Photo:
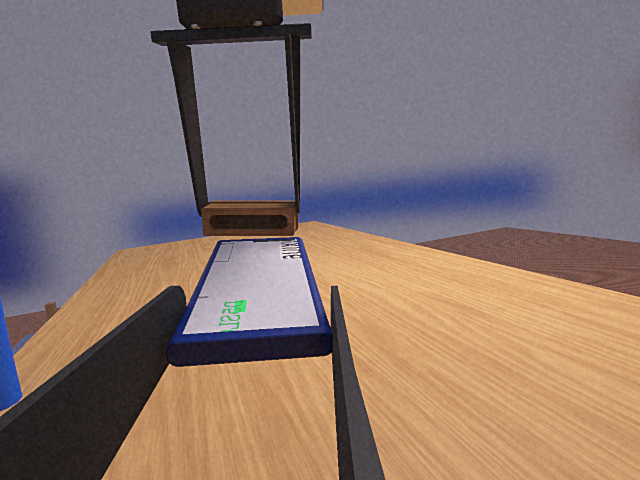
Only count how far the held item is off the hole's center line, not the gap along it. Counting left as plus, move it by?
12.0 mm

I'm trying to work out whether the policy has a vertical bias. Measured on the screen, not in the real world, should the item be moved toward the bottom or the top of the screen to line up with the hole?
Top

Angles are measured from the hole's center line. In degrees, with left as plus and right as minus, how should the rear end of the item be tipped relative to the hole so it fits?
+7°
